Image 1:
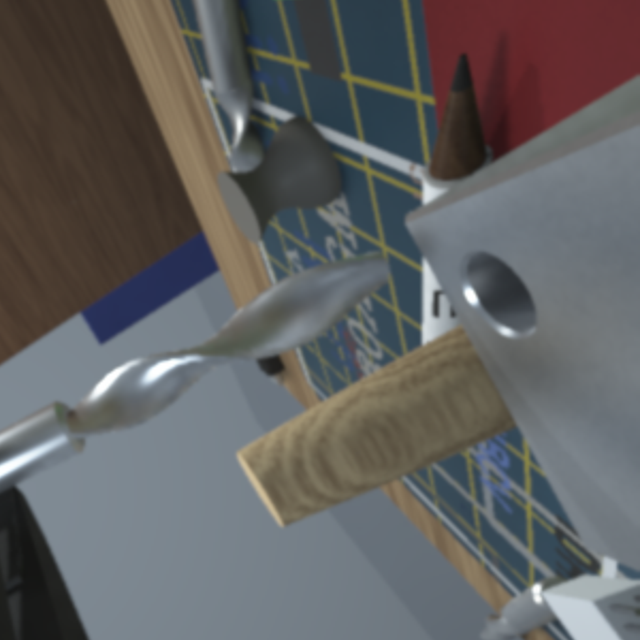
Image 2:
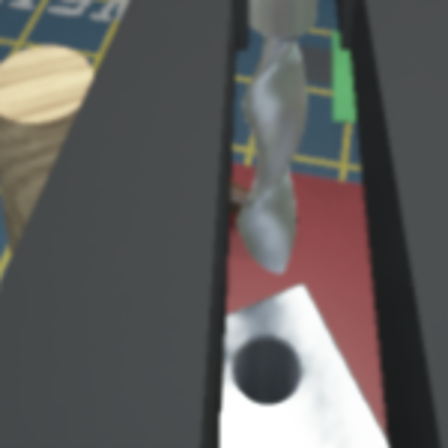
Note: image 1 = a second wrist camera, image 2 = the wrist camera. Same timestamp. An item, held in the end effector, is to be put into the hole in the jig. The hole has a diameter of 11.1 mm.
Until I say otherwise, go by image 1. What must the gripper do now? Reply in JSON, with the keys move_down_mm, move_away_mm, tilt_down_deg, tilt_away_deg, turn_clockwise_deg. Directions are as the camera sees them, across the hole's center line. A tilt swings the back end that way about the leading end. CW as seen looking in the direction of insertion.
{"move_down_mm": 10.7, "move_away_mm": -17.0, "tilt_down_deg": 4, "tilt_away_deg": -6, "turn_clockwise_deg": 0}
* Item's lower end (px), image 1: [379, 268]
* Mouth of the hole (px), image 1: [496, 295]
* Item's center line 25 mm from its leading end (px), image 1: [213, 353]
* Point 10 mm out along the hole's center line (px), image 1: [408, 342]
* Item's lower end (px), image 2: [264, 252]
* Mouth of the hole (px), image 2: [266, 369]
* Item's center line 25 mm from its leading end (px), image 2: [271, 149]
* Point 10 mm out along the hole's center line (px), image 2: [269, 337]
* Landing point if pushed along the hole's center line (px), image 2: [263, 260]
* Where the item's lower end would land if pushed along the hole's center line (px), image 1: [396, 258]

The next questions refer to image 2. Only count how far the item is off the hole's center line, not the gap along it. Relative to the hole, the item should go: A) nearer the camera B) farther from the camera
A
